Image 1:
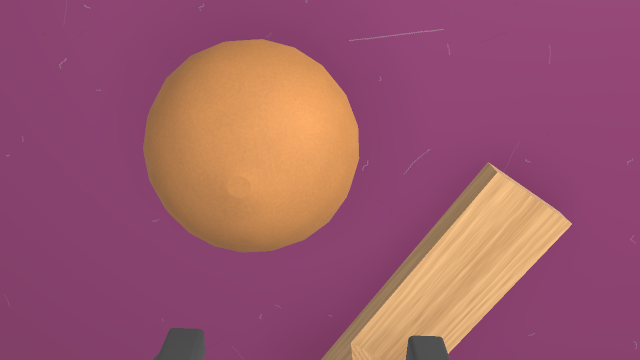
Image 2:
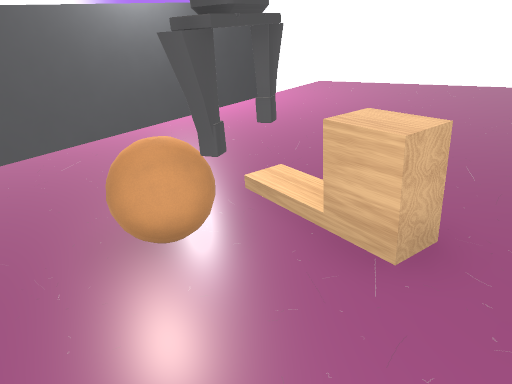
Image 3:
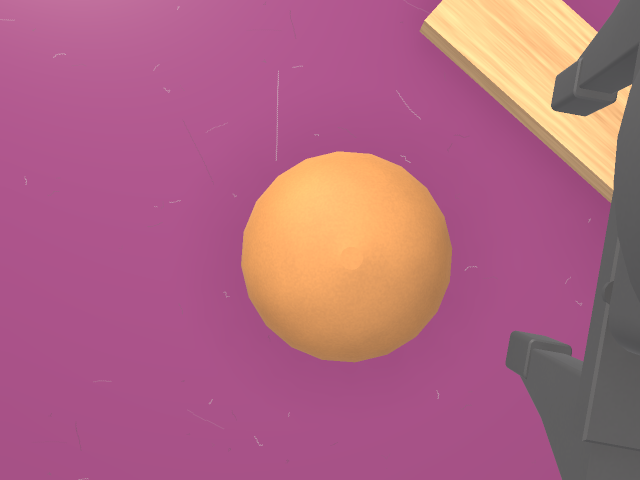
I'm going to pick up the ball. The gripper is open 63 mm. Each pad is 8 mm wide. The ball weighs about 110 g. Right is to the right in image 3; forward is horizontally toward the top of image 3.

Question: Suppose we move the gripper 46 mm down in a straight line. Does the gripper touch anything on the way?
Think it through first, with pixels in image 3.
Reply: Path of the gripper's tip: (549, 223) to (503, 228)
Height above the table: 68 mm to 23 mm
Nothing is in the way.
Answer: No
